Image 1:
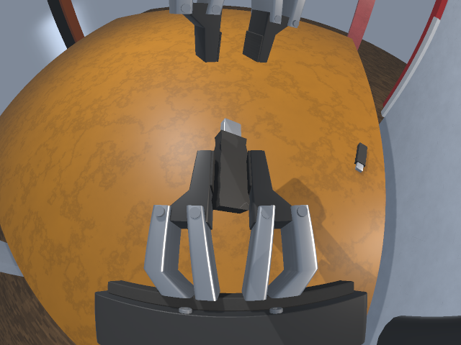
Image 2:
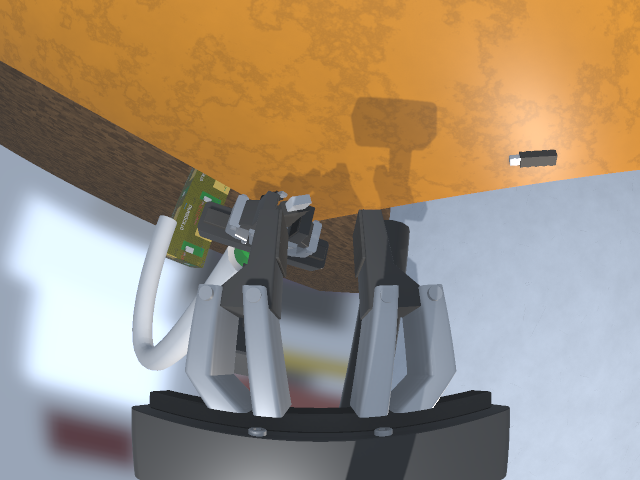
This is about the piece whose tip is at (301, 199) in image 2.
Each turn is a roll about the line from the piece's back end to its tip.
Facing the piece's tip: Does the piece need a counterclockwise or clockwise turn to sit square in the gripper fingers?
Clockwise
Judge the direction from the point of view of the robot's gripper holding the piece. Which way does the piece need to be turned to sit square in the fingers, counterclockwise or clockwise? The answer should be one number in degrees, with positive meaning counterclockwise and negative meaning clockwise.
+30
